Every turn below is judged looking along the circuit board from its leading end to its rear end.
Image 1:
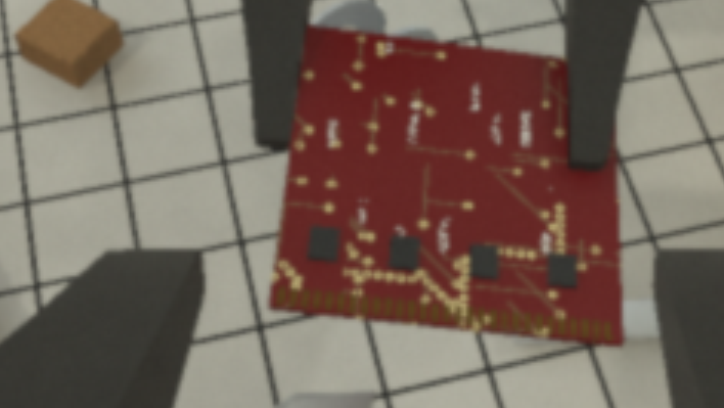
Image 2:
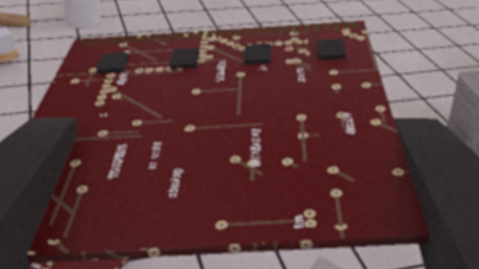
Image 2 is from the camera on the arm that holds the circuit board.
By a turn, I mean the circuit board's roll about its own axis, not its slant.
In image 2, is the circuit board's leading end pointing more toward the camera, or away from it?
away
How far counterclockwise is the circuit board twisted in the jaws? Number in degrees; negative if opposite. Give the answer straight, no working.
-4
